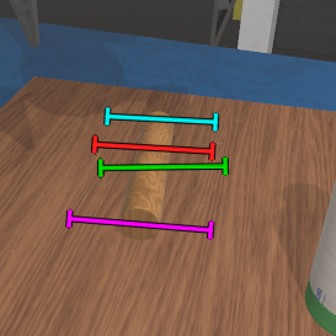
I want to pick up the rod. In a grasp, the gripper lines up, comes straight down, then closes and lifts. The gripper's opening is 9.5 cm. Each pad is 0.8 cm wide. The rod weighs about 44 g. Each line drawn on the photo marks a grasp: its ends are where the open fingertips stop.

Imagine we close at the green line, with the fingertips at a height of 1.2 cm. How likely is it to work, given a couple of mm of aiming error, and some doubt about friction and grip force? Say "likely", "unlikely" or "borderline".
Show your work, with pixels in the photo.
Open fingertips: [100, 167] and [225, 166]
Way in: clear.
The fingers overlap it by 1.4 cm from their tips.
Width at the pads: 2.7 cm
Once gripped, the pads press on it about 5° from head-on.
Weight: about 44 g
Center of mass: [150, 167], 0.2 cm horizontally from the middle of where it's gripped
The pads can hold that.
Answer: likely
